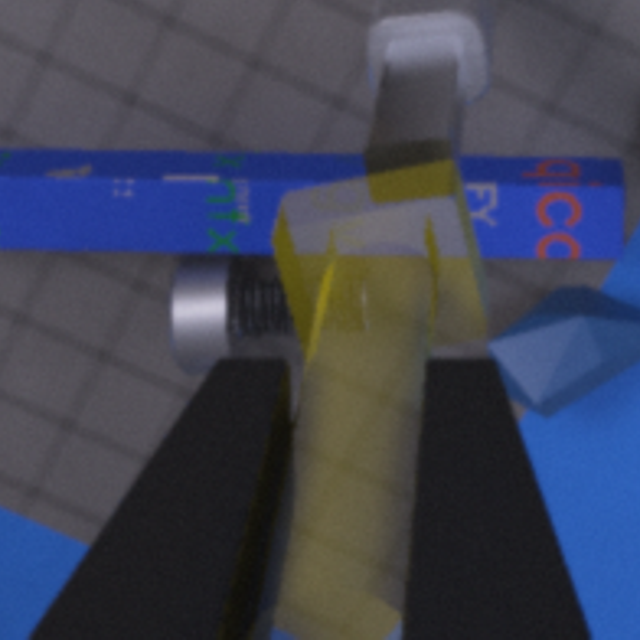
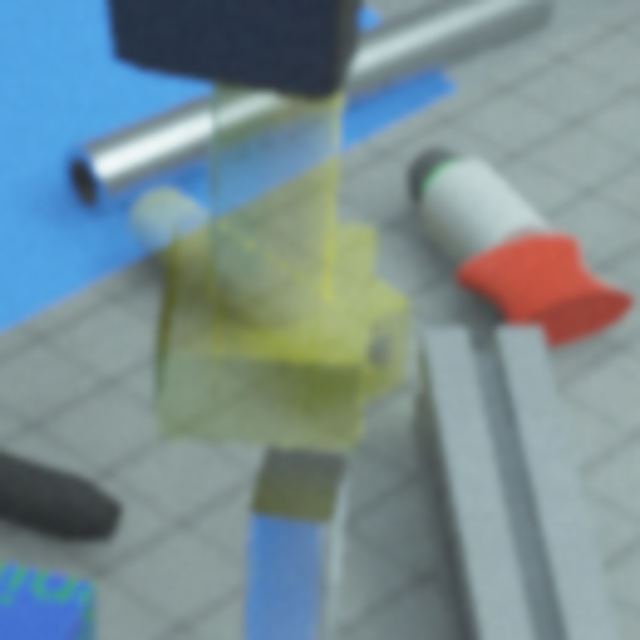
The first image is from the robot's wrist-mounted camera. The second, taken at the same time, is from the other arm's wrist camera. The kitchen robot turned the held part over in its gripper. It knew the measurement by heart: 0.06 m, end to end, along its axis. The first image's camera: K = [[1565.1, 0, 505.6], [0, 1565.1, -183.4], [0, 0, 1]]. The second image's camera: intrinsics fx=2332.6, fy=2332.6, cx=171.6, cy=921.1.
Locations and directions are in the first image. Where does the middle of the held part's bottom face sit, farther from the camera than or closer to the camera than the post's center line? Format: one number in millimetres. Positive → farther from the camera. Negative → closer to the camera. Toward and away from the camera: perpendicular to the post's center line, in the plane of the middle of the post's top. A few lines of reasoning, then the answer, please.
The first image: leading end at (386, 243), post at (410, 171)
The second image: leading end at (264, 374), post at (299, 484)
Let g be the gap along the axis, d the offset away from the first image's camera, and s the offset to the right in the first image
s ≈ -1.3 mm
In the first image it looks 8.2 mm out along the axis: 0.46 g + 0.89 d + 0.01 s = 8.2
In the second image it looks 9.1 mm out along the axis: 0.79 g + 0.25 d - 0.56 s = 9.1
Solving: g = 9.2 mm, d = 4.5 mm
So: 4.5
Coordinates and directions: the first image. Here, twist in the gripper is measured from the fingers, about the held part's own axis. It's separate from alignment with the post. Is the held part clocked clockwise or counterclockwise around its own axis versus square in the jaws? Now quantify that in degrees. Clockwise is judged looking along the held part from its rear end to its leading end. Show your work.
Across its leading end, its midline runs from (299, 260) to (473, 225)
Square in the fingers, that would run from (296, 243) to (475, 243)
So it's rolled about 12° counterclockwise
So: counterclockwise, 12°
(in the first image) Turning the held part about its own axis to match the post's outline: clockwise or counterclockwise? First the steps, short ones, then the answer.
Across its leading end, its midline runs from (299, 260) to (473, 225)
Matched to the post, that would run from (297, 252) to (475, 233)
So it's rolled about 5° counterclockwise
So: clockwise
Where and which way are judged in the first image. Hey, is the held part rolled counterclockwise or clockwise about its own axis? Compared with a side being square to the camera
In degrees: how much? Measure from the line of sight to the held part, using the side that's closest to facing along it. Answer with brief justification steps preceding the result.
Across its leading end, its midline runs from (299, 260) to (473, 225)
Square to the camera, that would run from (297, 231) to (474, 254)
So it's rolled about 21° counterclockwise
So: counterclockwise, 21°
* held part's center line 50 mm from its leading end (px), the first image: (340, 556)
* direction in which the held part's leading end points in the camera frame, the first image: [0.00, -0.25, 0.97]
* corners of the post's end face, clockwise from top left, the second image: (266, 443), (350, 454), (332, 526), (246, 515)
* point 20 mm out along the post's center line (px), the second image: (311, 287)
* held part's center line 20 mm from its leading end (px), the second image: (273, 166)
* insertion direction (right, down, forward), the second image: [-0.01, 0.67, 0.75]
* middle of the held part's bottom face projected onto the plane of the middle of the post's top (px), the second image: (260, 461)
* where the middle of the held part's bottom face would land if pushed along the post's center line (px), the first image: (393, 203)
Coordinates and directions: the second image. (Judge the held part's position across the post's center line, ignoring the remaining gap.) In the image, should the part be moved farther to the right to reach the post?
Yes
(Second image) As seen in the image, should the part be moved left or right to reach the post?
Right
